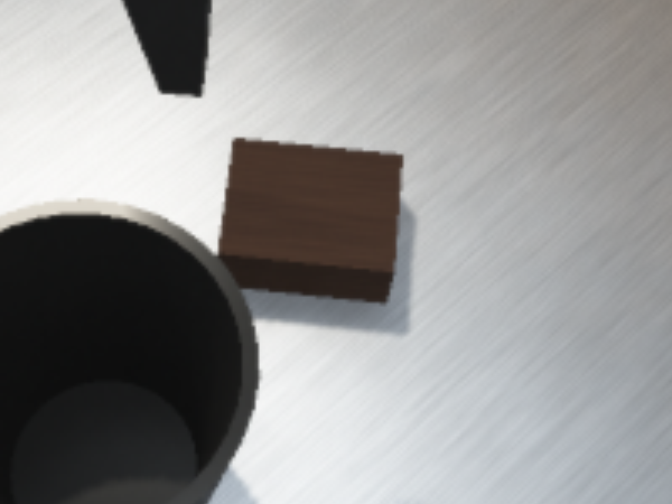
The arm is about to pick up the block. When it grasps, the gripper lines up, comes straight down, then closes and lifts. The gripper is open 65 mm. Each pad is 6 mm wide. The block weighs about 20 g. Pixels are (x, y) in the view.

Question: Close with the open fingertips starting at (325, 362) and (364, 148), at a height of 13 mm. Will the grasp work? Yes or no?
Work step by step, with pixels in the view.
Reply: Way in: clear.
The fingers overlap it by 7 mm from their tips.
Width at the pads: 35 mm
Once gripped, the pads press on it head-on.
Weight: about 20 g
Center of mass: (310, 220), 11 mm horizontally from the middle of where it's gripped
The pads can hold that.
Answer: Yes
